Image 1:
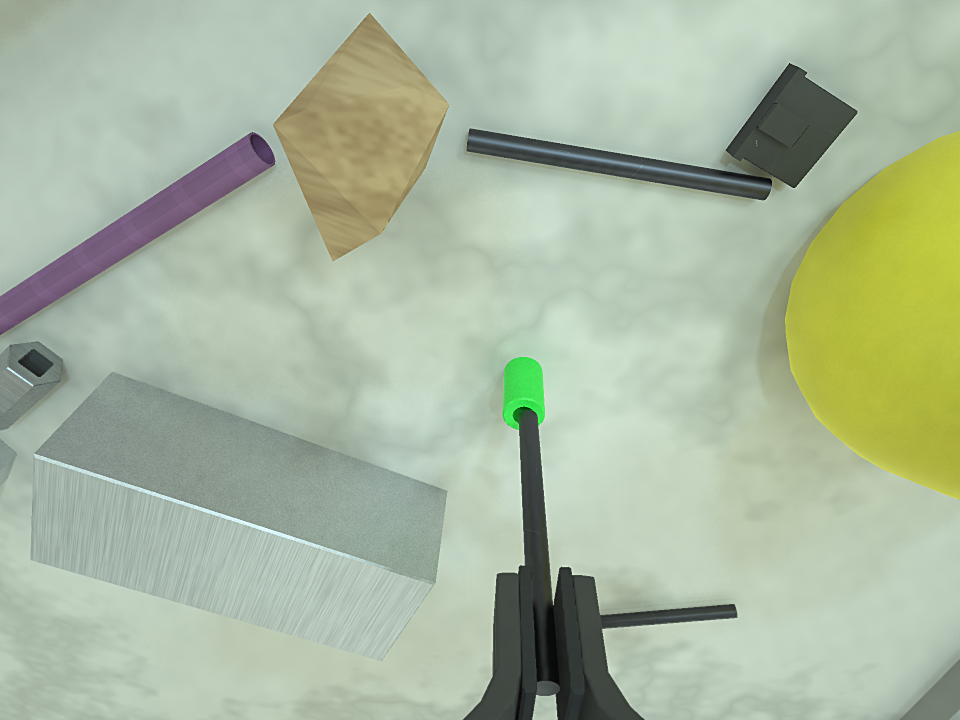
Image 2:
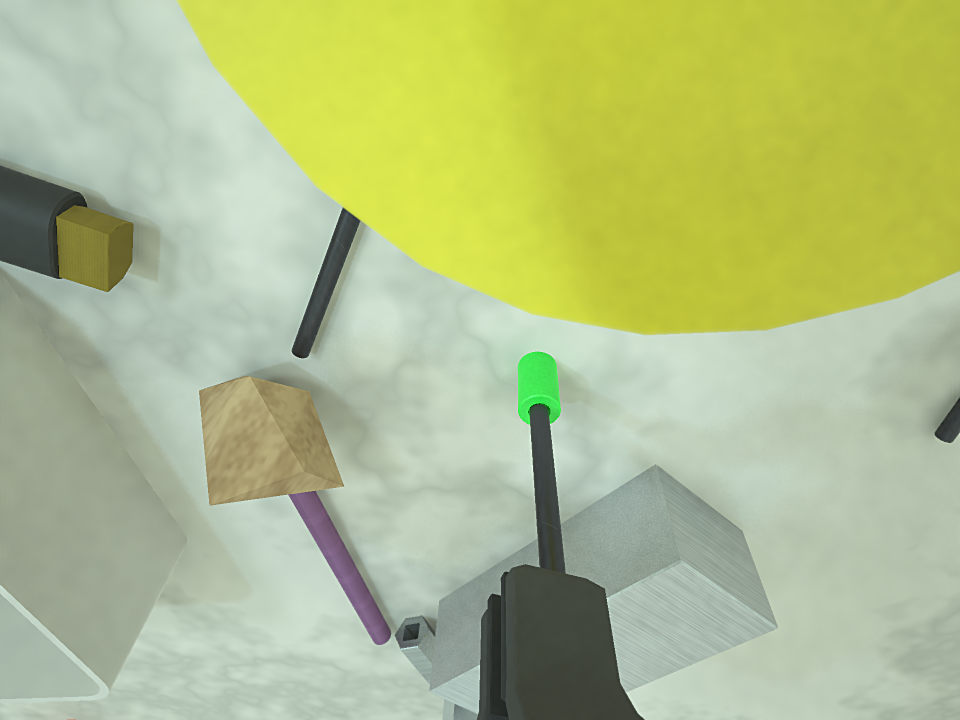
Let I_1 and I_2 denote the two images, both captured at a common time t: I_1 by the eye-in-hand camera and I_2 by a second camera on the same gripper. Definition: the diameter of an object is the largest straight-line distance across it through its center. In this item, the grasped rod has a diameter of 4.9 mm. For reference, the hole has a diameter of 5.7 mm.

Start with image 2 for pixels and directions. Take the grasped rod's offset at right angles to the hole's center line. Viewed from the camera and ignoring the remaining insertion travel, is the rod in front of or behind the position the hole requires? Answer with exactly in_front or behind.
in_front
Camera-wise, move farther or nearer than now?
Farther
